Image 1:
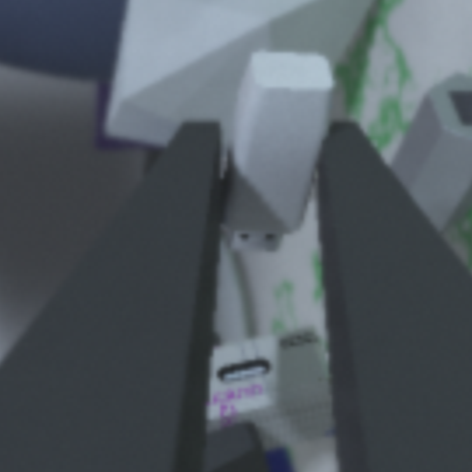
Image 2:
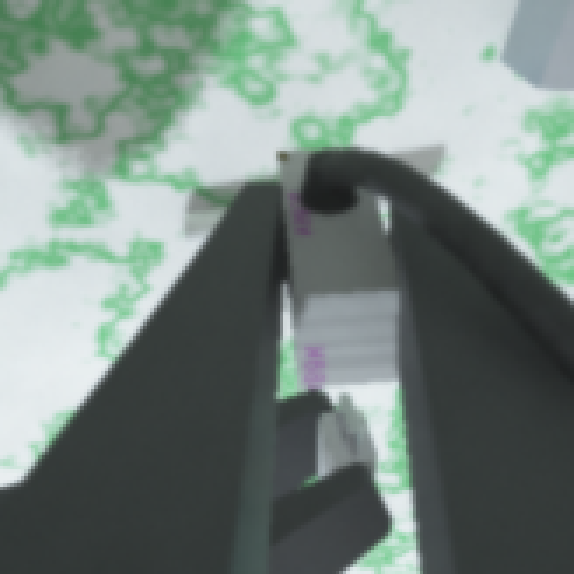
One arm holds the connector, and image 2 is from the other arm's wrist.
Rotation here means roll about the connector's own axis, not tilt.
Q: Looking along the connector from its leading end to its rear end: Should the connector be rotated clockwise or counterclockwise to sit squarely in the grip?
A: Counterclockwise
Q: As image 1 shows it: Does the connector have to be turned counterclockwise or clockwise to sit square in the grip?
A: Clockwise
